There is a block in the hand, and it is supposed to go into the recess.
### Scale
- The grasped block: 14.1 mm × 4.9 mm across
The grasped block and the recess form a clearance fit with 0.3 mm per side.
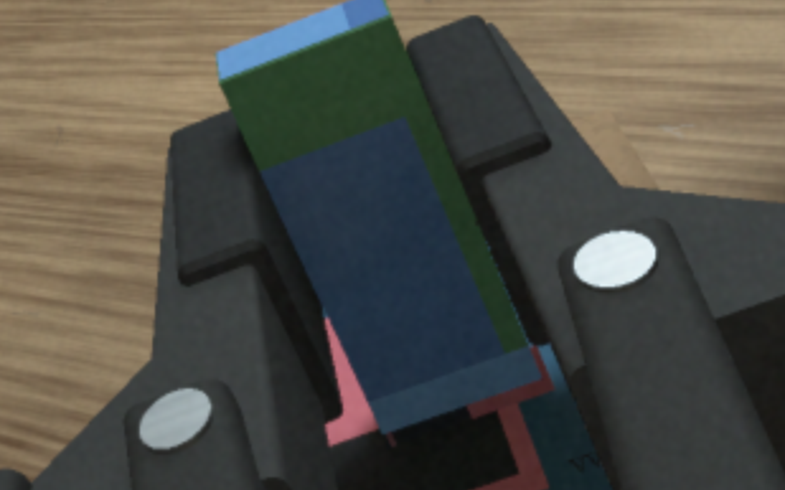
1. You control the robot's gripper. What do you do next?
It's lined up and straight, so guide it straight in.

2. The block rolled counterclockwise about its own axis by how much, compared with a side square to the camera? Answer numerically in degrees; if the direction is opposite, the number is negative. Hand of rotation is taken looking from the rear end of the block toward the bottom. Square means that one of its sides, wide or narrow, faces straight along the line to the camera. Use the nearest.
-4
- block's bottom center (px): (455, 388)
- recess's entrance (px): (463, 395)
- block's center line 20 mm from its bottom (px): (373, 201)
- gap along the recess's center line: 1.1 mm
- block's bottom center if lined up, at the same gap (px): (458, 386)
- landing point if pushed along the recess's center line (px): (460, 398)
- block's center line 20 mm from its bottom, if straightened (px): (372, 201)
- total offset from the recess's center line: 0.3 mm
